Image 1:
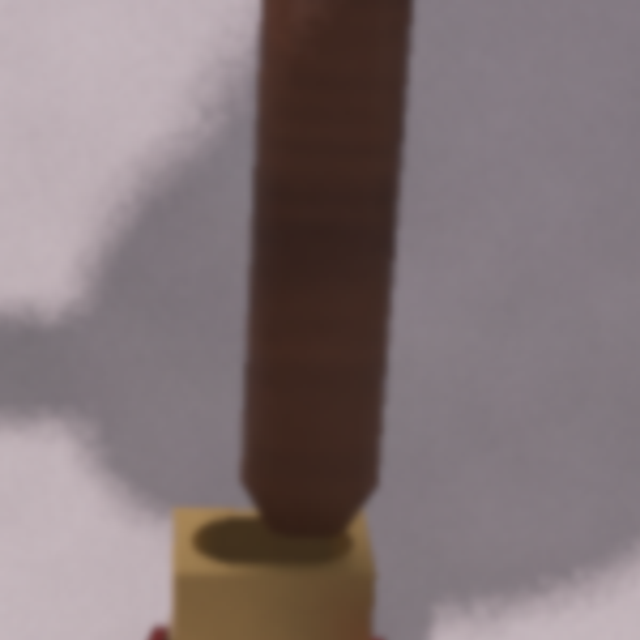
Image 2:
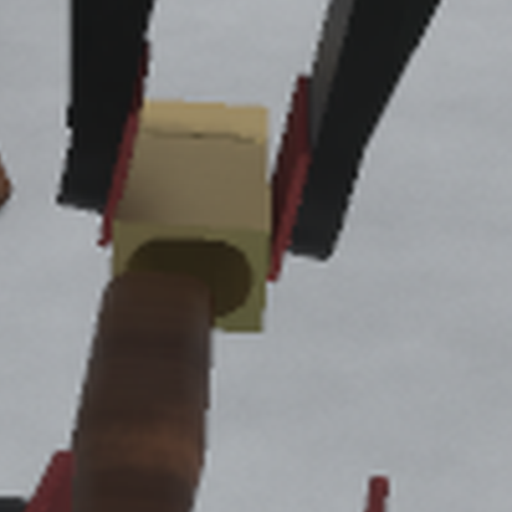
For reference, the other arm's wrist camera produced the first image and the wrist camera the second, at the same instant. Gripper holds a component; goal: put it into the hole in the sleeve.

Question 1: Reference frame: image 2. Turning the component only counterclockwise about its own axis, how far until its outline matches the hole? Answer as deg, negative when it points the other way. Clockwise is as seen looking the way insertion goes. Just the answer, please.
2
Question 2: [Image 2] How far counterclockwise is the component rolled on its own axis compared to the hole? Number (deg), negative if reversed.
-2
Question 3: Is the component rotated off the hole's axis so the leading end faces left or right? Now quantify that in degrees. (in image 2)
0°
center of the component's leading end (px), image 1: (307, 525)
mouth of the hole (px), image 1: (272, 540)
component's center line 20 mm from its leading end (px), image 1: (320, 288)
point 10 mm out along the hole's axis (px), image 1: (278, 423)
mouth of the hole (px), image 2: (189, 277)
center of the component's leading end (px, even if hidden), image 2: (159, 291)
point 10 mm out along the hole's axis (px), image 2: (185, 309)
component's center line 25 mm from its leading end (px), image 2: (148, 376)
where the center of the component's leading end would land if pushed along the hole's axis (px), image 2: (160, 289)
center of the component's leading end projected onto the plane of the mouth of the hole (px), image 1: (306, 532)
